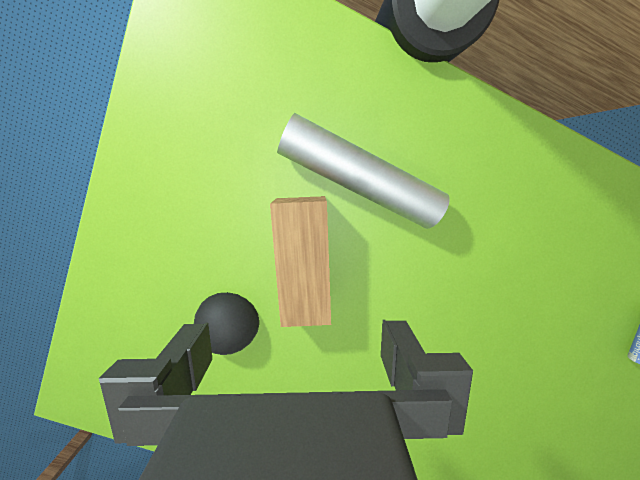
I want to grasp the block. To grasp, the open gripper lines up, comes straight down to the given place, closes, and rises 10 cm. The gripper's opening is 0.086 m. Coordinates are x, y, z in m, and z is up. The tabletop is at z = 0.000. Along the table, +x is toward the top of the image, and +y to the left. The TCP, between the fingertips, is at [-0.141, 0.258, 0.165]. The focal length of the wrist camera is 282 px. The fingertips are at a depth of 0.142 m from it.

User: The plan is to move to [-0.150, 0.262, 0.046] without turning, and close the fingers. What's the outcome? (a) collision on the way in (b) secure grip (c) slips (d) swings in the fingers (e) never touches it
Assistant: e

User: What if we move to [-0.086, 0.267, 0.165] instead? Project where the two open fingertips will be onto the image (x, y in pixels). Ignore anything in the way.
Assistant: [178, 233] and [368, 231]

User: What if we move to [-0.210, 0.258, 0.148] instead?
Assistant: [231, 420] and [368, 417]

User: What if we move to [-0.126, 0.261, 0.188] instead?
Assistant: [181, 342] and [389, 338]

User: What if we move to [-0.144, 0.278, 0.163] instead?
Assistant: [173, 344] and [341, 341]

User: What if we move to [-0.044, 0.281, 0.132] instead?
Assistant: [171, 142] and [334, 141]

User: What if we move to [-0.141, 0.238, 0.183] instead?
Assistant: [240, 365] and [434, 361]

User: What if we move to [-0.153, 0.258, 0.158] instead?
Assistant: [217, 352] and [377, 349]

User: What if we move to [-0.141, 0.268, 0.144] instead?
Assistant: [205, 319] and [355, 316]
